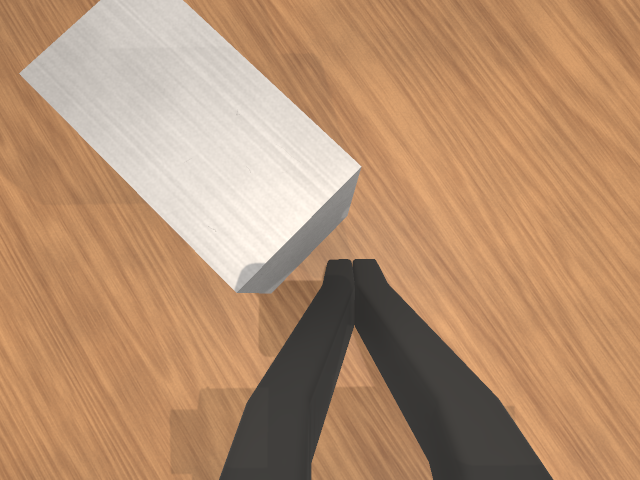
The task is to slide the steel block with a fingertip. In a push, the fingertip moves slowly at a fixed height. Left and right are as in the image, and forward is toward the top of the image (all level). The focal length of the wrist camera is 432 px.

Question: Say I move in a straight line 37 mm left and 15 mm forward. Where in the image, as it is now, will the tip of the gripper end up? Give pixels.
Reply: (253, 243)

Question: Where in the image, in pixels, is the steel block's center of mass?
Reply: (219, 160)

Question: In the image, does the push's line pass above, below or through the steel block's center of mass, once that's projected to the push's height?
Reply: Below it

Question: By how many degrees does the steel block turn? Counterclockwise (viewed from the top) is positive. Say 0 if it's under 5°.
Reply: -17
